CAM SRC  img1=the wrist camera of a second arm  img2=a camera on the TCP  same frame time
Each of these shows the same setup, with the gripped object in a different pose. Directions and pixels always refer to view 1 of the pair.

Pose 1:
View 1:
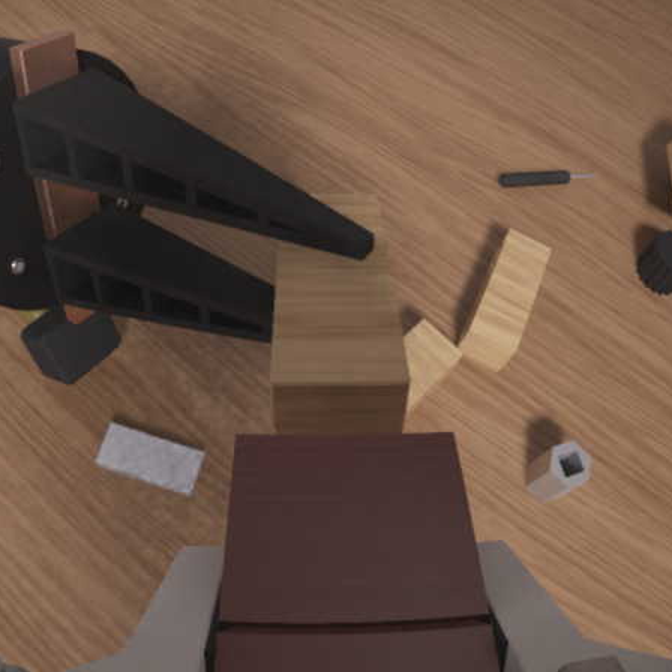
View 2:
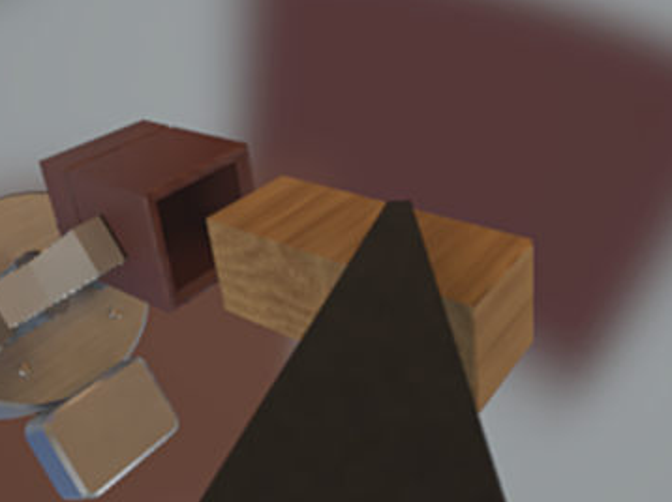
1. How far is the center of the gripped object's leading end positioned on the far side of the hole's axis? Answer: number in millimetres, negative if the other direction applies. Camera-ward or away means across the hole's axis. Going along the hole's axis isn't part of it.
0.0
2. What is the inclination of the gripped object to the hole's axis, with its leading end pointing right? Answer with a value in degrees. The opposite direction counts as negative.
0
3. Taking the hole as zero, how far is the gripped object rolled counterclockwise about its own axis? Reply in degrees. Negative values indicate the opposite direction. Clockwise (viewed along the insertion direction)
0
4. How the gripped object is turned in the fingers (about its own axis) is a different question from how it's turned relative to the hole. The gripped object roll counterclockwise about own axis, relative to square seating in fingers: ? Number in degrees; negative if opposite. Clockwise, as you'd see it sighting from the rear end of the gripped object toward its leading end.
0
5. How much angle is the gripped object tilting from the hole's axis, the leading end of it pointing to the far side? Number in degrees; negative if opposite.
0
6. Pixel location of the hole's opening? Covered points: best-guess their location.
(341, 495)
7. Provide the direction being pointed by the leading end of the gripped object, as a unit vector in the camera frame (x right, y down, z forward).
[0.00, 0.54, -0.84]
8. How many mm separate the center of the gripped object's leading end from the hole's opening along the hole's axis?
14.1 mm

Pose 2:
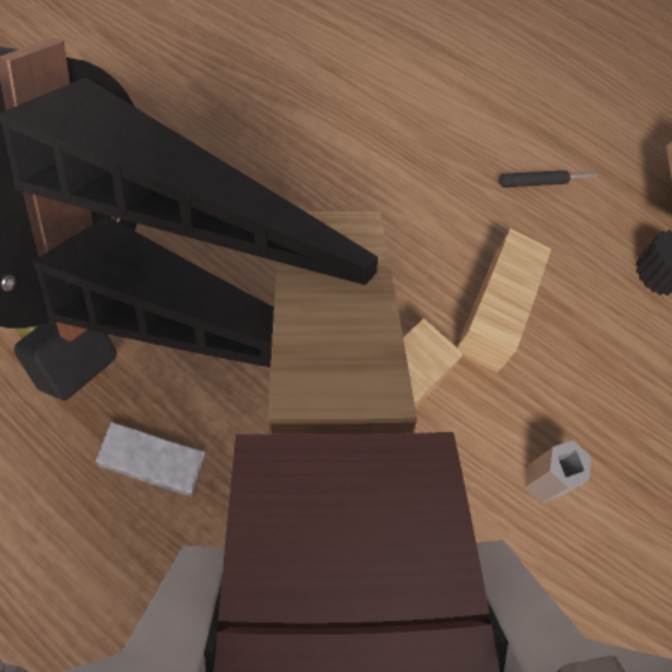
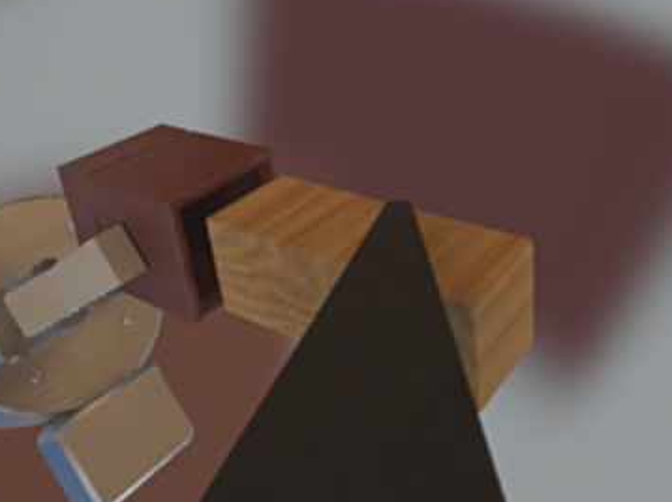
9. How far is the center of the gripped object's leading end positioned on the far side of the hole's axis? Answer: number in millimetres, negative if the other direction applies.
0.0
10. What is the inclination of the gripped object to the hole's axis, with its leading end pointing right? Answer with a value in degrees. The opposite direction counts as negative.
0
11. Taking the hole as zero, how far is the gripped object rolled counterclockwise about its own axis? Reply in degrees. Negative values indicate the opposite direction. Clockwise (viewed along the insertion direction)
0
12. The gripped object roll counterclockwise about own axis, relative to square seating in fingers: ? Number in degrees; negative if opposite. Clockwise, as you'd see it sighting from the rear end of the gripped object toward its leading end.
0
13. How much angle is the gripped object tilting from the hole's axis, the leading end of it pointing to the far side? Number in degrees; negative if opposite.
0
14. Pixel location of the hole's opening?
(341, 495)
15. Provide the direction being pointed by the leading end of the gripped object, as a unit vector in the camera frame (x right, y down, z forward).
[0.00, 0.54, -0.84]
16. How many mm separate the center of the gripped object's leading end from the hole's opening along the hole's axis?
5.8 mm

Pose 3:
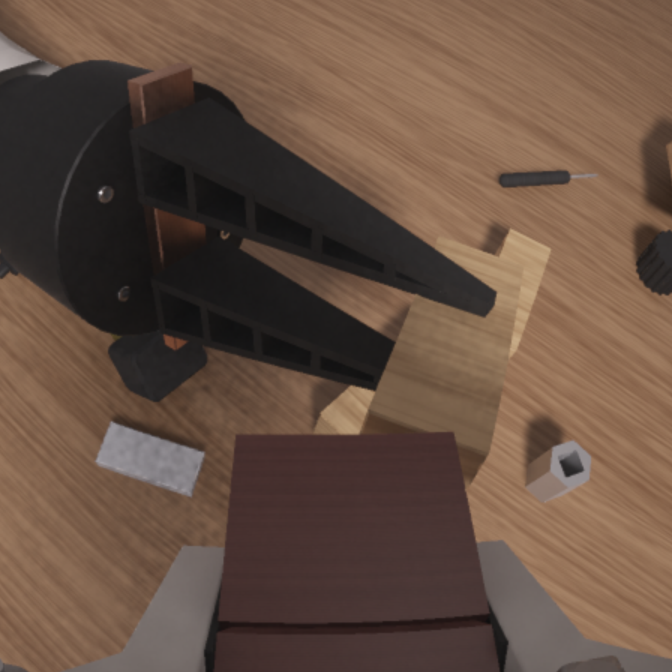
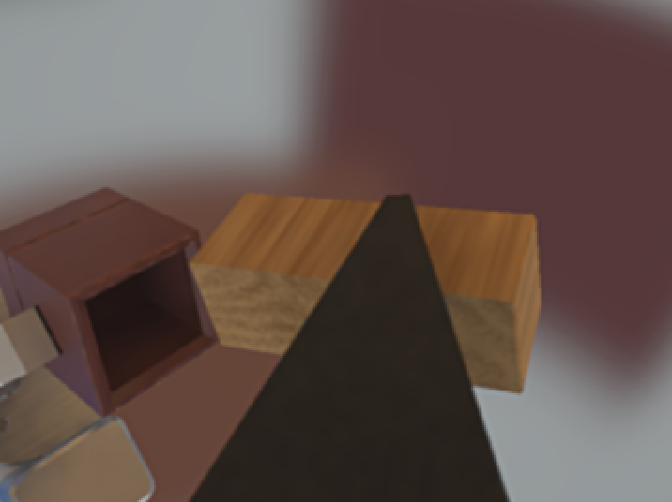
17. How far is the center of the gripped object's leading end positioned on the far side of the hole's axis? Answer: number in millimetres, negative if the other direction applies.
13.4
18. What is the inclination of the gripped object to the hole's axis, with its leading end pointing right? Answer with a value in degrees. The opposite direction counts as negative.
-20
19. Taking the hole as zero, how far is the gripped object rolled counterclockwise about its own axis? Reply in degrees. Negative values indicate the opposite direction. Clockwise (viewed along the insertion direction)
10
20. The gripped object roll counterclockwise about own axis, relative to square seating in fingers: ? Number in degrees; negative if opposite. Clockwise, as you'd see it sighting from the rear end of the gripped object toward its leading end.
10
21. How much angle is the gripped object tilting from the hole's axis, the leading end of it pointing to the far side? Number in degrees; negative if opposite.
-4
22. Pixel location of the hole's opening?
(341, 495)
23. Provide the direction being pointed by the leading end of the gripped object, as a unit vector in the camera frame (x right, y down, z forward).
[-0.36, 0.49, -0.80]
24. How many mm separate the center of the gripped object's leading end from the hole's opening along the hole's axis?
13.4 mm

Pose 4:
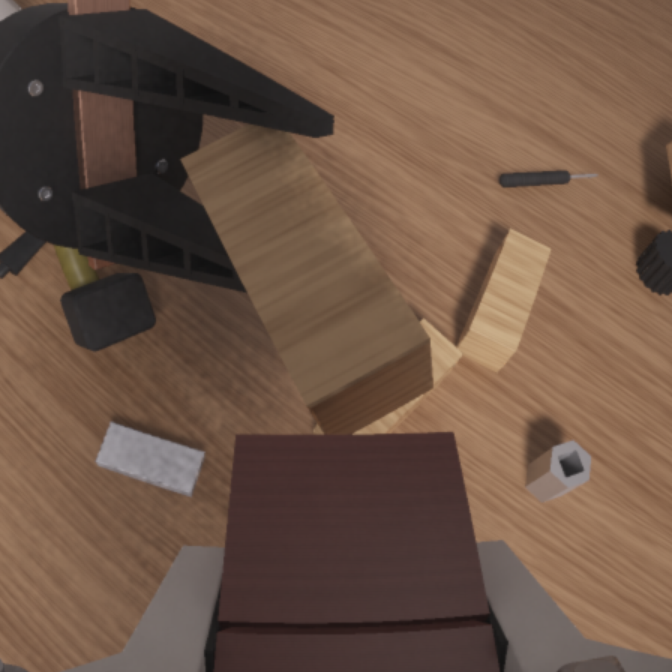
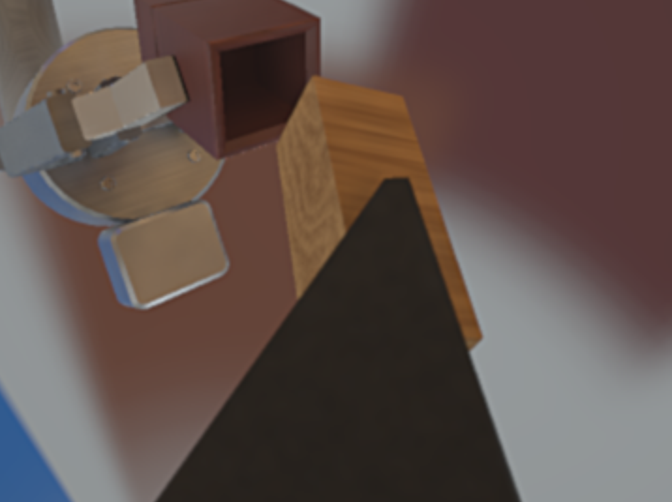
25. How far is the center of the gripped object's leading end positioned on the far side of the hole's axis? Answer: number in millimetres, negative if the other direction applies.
-1.9
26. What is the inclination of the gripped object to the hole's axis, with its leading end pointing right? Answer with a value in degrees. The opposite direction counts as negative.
23
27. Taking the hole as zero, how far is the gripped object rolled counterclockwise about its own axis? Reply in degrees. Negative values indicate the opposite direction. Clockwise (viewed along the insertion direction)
-17
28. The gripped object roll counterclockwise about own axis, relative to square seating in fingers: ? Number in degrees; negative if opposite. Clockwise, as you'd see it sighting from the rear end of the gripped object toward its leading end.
-27
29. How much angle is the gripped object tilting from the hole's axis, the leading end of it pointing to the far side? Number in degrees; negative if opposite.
21
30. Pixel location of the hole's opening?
(341, 495)
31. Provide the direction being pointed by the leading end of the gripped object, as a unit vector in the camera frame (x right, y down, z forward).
[0.43, 0.70, -0.57]
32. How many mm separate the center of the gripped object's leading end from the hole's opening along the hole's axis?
19.2 mm

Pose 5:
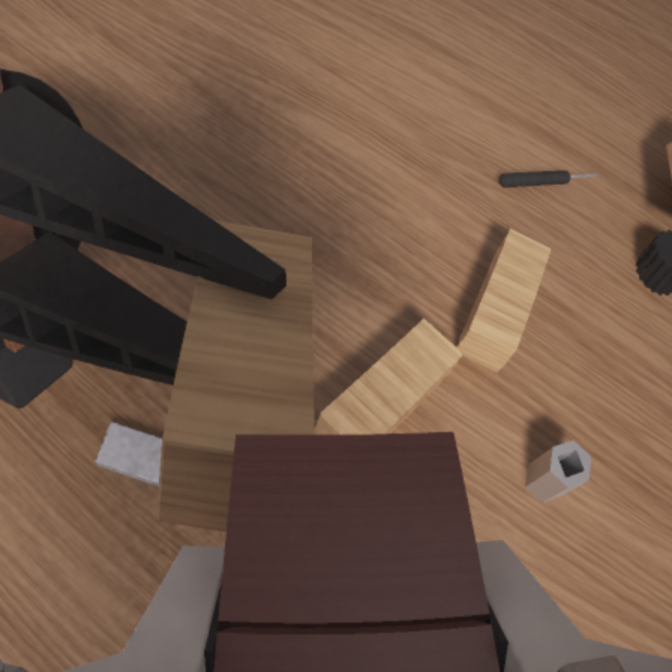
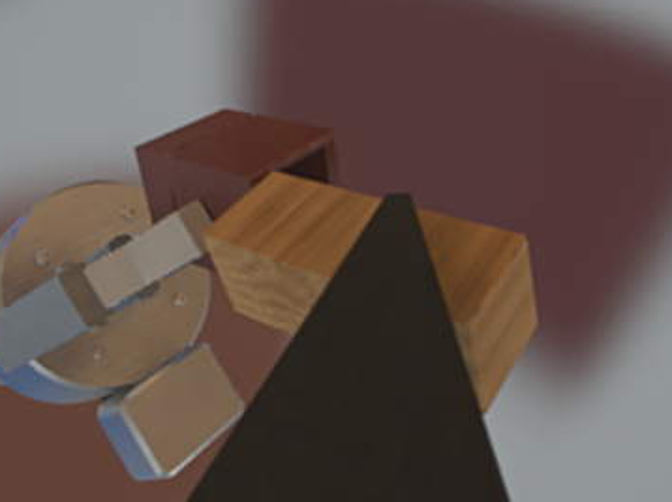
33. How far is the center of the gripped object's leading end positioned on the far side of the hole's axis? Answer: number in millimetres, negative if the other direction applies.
1.6
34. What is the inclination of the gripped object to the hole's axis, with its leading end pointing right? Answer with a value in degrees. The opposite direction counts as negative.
0
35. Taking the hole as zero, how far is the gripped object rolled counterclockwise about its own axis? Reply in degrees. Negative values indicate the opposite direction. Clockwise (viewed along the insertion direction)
12
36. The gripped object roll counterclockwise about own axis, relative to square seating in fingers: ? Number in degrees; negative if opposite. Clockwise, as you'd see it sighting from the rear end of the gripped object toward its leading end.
12
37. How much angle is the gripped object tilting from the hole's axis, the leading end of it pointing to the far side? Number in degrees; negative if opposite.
0
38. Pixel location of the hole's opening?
(341, 495)
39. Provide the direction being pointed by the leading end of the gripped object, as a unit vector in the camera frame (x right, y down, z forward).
[0.00, 0.54, -0.84]
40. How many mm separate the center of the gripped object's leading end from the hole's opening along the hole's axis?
0.1 mm
